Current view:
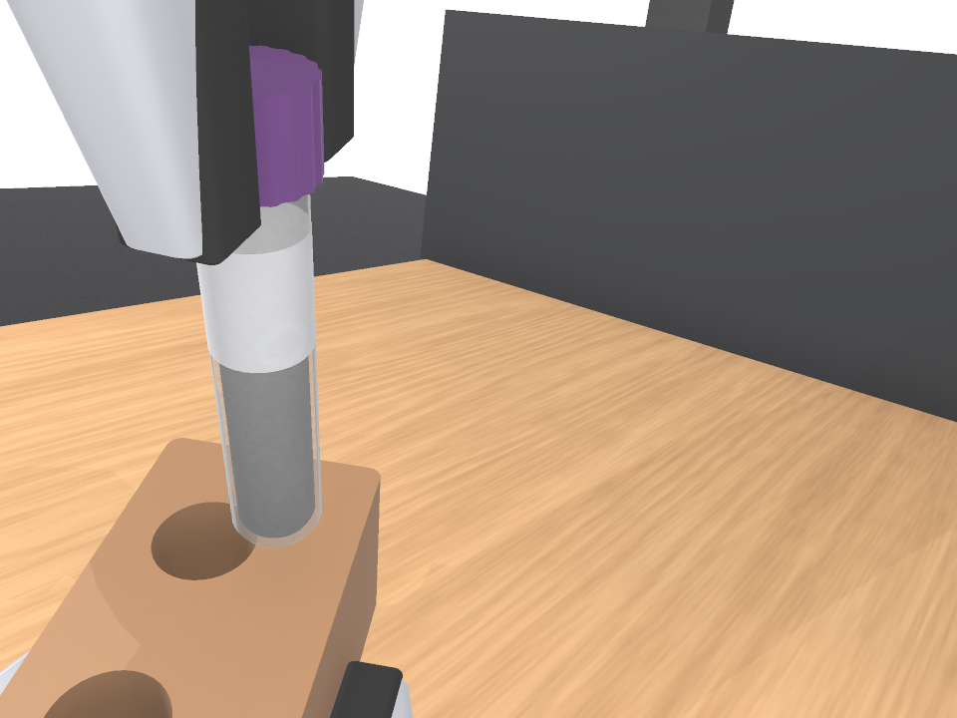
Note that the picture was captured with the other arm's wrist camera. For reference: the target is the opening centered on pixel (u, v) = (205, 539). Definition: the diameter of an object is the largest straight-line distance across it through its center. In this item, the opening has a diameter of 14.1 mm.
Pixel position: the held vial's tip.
(277, 516)

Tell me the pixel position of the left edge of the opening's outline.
(151, 548)

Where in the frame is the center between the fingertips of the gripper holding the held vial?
(253, 184)

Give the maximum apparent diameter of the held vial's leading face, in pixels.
81

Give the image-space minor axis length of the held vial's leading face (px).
59

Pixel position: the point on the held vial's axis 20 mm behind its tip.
(267, 397)

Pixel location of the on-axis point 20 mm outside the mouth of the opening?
(188, 430)

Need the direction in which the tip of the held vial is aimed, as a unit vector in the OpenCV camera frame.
[-0.09, 0.79, 0.60]

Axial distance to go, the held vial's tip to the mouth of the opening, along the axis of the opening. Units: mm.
9.6 mm

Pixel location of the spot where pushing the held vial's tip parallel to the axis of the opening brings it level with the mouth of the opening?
(281, 565)

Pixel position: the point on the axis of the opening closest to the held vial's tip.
(197, 489)

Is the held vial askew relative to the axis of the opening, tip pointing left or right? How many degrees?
1° right

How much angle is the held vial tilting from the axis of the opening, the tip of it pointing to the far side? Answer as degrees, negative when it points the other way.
1

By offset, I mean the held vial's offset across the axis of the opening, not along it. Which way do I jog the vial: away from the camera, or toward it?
away

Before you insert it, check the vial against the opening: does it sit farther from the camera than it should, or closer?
Closer
